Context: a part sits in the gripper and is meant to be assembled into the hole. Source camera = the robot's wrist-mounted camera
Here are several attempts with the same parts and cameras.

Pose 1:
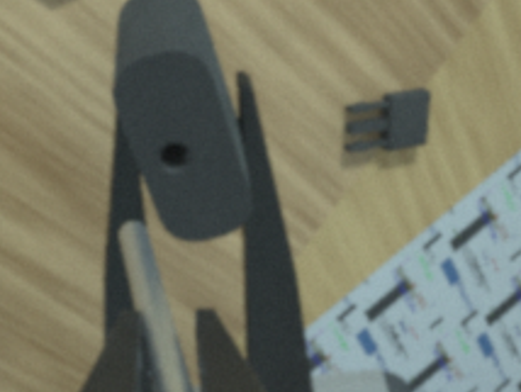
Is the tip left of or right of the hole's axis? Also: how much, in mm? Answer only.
left, 8.6 mm
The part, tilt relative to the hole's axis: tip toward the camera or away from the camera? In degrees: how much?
away, 7 degrees
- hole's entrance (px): [174, 157]
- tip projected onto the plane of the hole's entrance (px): [134, 188]

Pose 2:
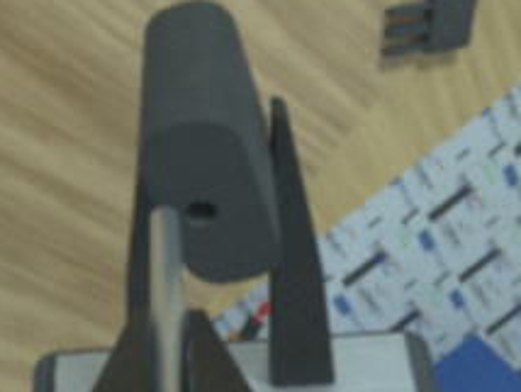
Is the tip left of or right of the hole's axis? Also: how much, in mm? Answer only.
left, 7.2 mm
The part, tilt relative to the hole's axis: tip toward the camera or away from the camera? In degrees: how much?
away, 14 degrees
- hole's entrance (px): [201, 213]
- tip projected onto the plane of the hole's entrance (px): [165, 206]
